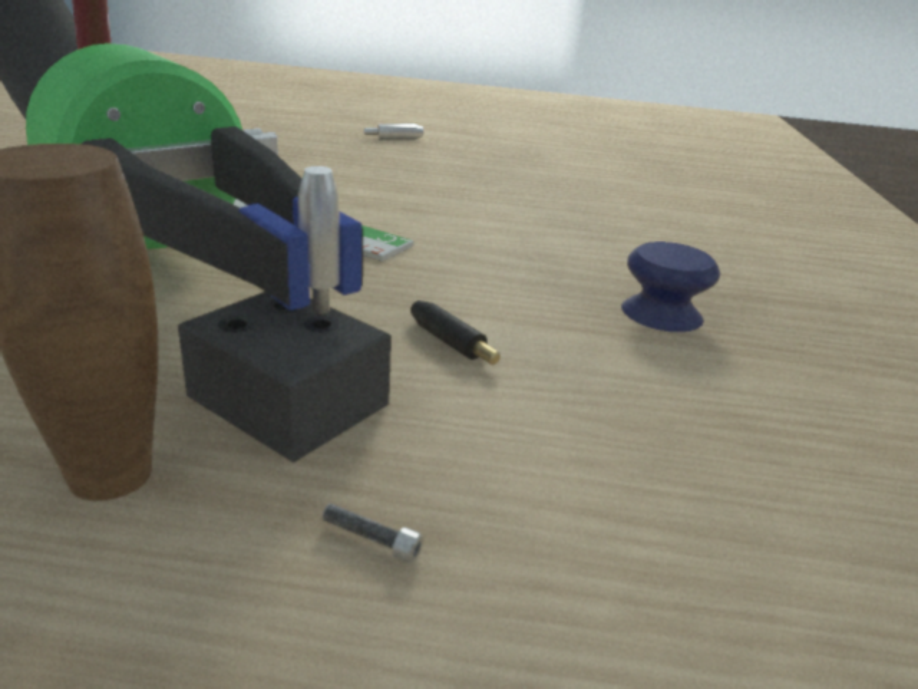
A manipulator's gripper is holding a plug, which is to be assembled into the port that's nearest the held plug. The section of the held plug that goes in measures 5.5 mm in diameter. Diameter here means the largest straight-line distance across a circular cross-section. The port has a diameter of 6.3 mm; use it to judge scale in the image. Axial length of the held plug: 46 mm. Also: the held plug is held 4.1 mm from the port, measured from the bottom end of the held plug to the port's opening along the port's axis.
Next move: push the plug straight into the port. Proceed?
Yes. It's lined up and straight, so slide it straight in.

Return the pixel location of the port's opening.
[321, 324]

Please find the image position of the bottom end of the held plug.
[321, 312]

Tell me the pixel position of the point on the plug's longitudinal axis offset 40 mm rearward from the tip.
[318, 190]

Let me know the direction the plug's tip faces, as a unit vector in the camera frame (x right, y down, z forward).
[-0.08, 0.87, 0.49]

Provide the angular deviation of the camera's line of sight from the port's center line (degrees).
62°

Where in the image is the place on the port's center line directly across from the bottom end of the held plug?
[321, 312]

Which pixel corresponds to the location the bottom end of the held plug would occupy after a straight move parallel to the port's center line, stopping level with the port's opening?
[321, 323]

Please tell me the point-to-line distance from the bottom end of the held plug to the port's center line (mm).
0 mm
